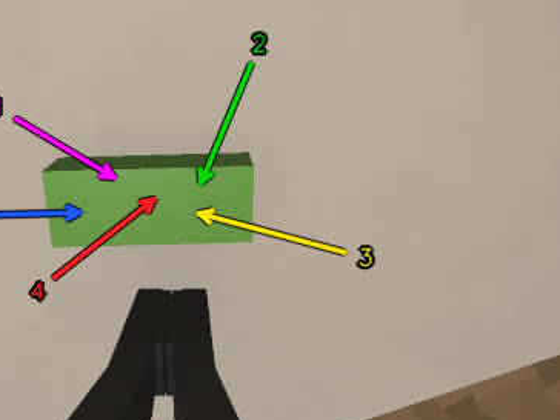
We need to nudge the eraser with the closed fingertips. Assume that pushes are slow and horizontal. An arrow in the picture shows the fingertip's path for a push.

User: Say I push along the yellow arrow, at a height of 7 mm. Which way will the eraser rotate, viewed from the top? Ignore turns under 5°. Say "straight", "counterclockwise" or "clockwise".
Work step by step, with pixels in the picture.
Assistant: The push goes from [344, 252] to [199, 213].
In the picture, it goes mostly left.
The center of mass is at [153, 198].
The push's line passes through the center of mass.
Pushing left, through the center of mass, slides it with almost no turn.
Answer: straight
